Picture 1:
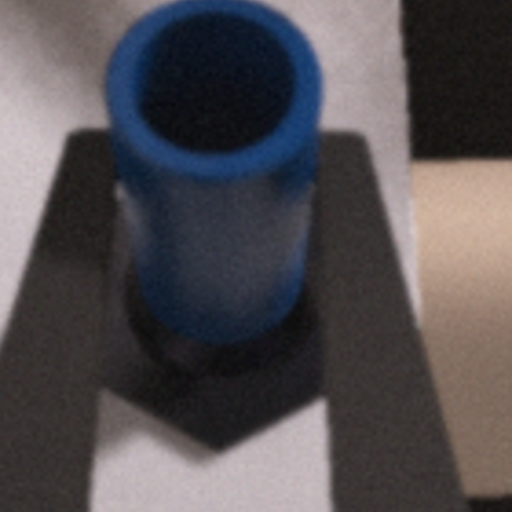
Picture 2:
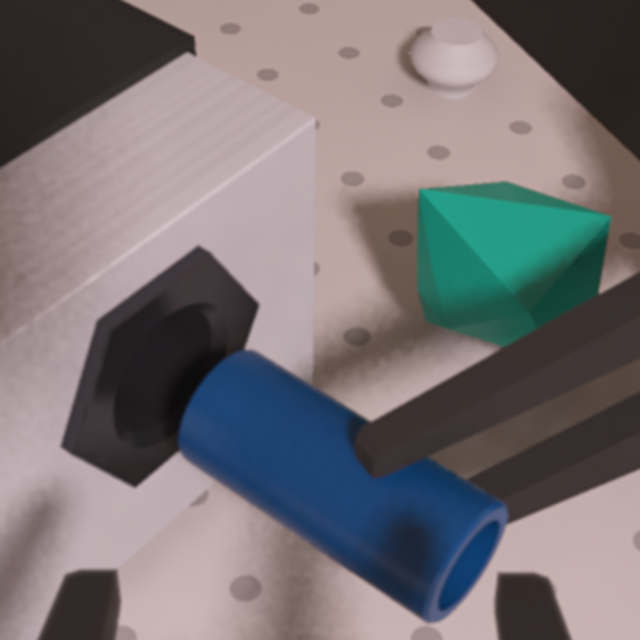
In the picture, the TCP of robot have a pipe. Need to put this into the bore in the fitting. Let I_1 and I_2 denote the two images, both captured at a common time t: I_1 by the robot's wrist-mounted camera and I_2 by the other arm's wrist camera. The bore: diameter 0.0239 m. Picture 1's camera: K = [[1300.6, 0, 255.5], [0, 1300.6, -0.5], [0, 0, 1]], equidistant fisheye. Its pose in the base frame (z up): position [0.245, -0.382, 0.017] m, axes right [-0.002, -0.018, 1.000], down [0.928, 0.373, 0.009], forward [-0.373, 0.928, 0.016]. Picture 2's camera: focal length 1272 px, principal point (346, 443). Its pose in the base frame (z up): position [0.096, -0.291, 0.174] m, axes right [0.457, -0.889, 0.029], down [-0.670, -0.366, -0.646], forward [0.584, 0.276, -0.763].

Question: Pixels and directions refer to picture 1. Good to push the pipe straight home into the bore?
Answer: Yes. It's lined up and straight, so slide it straight in.
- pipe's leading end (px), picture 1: (220, 266)
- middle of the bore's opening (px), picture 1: (222, 291)
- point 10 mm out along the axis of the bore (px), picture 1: (222, 265)
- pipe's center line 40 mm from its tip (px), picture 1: (215, 126)
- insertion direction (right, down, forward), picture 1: [-0.02, 0.55, 0.84]
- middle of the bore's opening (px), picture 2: (172, 376)
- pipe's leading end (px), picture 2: (224, 407)
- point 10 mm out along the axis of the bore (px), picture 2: (216, 404)
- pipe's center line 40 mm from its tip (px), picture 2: (418, 532)
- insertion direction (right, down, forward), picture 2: [-0.78, -0.49, 0.39]
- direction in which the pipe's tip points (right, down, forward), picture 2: [-0.78, -0.49, 0.38]
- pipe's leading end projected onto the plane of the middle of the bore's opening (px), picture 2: (174, 375)
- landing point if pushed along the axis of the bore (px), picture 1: (220, 295)
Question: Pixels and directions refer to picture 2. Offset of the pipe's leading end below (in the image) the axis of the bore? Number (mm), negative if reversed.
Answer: -0.3
